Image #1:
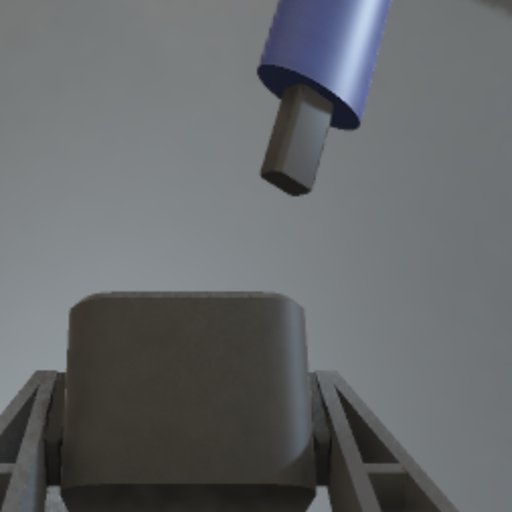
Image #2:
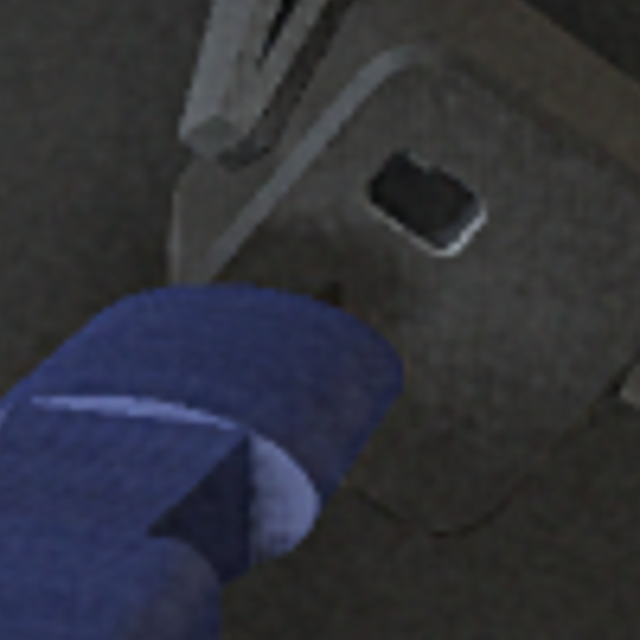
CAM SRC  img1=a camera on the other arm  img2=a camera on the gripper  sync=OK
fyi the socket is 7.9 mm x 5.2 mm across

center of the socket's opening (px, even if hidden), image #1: (228, 318)
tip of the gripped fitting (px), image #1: (285, 183)
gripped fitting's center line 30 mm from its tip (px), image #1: (330, 21)
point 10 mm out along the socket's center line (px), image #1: (226, 250)
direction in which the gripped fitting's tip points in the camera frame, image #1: [-0.29, 0.86, -0.42]
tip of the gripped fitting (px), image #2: (287, 309)
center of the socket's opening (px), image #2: (424, 201)
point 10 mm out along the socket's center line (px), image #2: (431, 258)
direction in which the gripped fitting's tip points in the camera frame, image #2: [0.31, -0.12, 0.94]
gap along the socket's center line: 22.8 mm
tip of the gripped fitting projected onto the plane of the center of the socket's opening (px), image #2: (284, 175)
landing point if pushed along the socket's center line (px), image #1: (294, 329)

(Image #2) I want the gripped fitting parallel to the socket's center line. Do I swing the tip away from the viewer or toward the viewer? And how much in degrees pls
toward, 14 degrees

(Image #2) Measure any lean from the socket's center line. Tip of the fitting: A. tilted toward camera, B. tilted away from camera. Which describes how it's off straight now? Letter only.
B

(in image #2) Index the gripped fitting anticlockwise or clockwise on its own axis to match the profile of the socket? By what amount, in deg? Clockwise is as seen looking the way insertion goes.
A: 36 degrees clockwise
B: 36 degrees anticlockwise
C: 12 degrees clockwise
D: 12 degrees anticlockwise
A

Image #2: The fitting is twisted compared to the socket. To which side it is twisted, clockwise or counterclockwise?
Counterclockwise

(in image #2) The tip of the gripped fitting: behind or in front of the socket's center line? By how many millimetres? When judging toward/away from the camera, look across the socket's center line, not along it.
in front, 2.8 mm

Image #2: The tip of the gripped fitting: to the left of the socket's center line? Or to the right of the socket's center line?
left

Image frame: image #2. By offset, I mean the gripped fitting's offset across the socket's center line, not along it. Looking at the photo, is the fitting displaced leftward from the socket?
Yes

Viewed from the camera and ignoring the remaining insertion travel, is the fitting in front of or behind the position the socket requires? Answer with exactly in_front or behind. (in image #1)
behind

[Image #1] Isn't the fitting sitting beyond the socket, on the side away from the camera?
Yes
